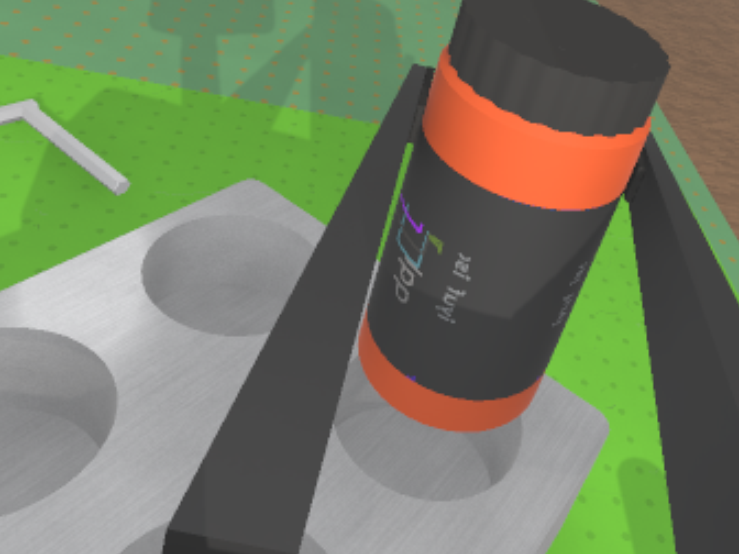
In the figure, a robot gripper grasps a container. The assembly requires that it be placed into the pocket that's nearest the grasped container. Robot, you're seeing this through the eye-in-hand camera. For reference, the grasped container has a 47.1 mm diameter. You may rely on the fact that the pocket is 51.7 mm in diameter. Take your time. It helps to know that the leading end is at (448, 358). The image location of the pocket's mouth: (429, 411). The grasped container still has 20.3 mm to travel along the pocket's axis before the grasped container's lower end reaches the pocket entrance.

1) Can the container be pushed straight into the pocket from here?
Yes. It's lined up and straight, so guide it straight in.
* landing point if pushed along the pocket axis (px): (428, 413)
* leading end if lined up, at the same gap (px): (449, 356)
